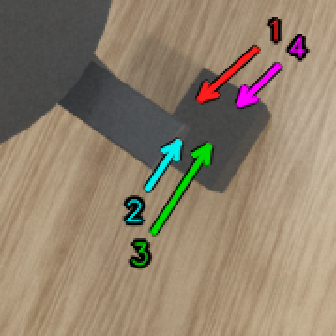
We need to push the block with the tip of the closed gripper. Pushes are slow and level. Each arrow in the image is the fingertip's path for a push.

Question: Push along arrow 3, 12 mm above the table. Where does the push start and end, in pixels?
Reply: From (153, 231) to (208, 146)

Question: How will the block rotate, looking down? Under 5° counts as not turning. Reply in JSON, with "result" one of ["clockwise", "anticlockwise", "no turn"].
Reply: {"result": "no turn"}
